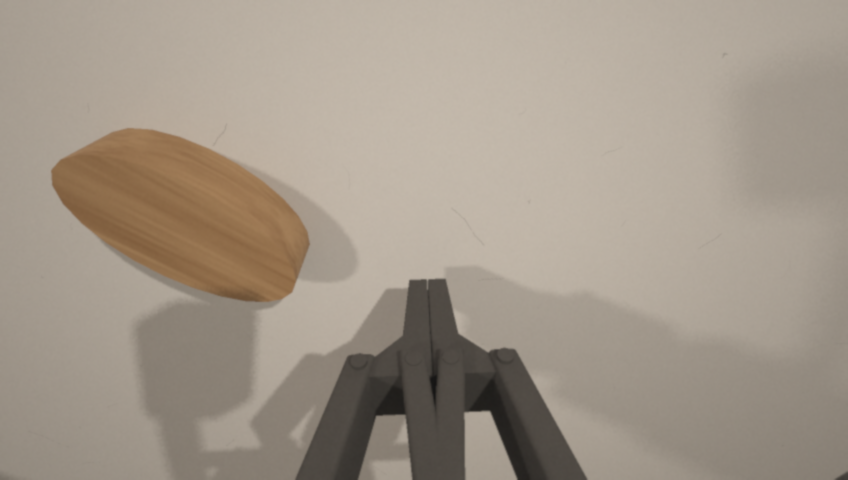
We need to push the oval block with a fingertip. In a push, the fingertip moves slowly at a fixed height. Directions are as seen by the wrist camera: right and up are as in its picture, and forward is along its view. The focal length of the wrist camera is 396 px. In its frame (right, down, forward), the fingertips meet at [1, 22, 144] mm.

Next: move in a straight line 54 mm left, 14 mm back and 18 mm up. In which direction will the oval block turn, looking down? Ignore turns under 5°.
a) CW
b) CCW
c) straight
c

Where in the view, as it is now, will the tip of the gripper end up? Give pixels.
[263, 250]
